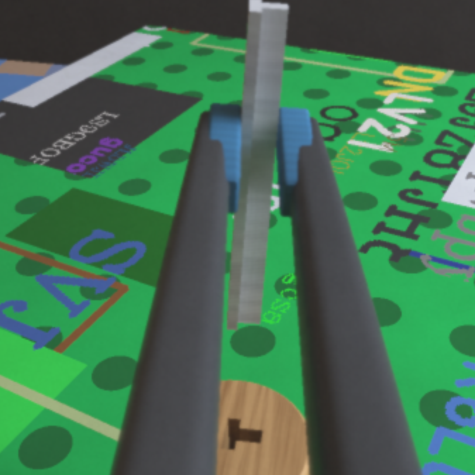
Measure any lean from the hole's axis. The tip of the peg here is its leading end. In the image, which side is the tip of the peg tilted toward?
Left
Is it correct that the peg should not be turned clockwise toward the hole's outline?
No
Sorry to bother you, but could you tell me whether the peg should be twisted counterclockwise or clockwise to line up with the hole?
Clockwise
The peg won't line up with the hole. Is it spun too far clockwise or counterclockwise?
It's spun 9° too far counterclockwise.
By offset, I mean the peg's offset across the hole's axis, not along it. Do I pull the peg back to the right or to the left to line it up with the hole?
left
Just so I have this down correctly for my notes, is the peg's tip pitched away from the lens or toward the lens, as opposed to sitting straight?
Away
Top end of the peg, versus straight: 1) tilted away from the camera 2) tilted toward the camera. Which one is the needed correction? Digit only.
1
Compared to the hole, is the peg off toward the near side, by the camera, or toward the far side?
Toward the far side, 17.0 mm.
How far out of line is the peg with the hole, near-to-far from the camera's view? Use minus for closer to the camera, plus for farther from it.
+17.0 mm
